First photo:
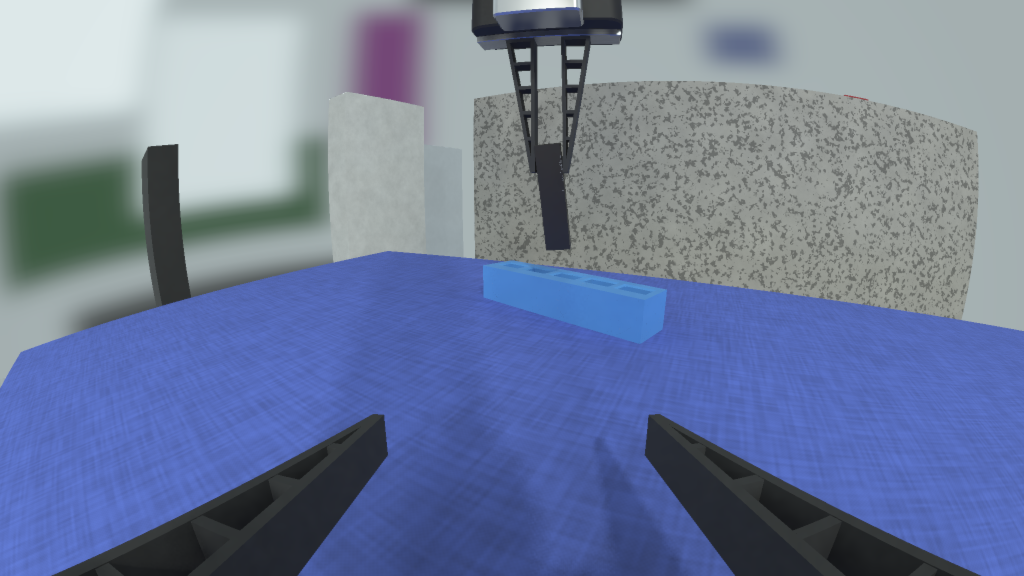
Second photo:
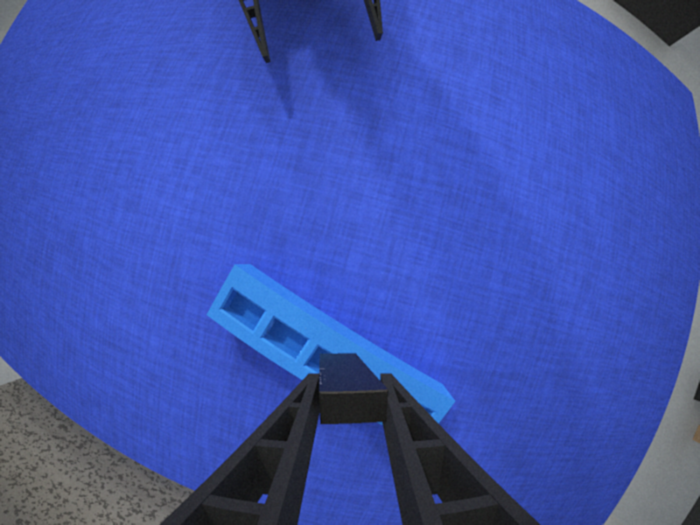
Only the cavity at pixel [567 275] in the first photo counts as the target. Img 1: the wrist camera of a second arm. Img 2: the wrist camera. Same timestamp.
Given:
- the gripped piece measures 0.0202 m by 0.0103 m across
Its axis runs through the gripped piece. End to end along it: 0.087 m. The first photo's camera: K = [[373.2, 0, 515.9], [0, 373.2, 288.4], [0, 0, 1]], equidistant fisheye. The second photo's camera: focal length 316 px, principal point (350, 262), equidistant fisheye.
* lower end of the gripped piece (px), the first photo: (558, 248)
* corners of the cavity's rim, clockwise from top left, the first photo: (550, 274), (561, 271), (584, 276), (573, 279)
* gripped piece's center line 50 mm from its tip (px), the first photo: (552, 189)
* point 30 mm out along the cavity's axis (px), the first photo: (568, 241)
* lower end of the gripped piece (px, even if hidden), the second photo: (337, 362)
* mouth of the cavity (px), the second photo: (328, 366)
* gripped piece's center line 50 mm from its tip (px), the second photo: (344, 381)
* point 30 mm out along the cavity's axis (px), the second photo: (325, 384)
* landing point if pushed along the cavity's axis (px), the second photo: (339, 349)
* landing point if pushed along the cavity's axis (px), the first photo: (558, 277)
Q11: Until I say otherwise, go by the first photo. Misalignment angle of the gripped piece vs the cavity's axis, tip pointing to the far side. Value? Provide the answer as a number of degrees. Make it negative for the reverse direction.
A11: 8
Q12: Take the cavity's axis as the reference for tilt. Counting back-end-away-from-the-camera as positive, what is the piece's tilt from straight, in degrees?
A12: -8 degrees
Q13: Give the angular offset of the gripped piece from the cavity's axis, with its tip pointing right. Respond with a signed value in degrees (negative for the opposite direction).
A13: 6
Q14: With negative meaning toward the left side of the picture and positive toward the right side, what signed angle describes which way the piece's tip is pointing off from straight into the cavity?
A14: +6°
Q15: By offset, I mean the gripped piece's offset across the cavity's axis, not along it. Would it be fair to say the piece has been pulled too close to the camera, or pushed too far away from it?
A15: pulled
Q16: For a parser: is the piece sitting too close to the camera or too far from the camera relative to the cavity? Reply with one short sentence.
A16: It is too close to the camera.
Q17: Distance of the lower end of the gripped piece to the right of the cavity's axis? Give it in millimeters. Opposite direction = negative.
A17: -8.0
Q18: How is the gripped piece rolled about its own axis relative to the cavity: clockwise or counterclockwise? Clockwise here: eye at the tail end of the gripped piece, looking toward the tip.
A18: counterclockwise
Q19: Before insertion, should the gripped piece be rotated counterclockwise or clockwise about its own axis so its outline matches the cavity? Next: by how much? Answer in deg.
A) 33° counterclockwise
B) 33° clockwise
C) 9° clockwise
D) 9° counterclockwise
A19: B
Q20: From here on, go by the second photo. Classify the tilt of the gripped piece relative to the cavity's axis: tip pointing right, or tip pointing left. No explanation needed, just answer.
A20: left
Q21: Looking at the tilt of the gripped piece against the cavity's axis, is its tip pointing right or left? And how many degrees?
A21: left, 4°
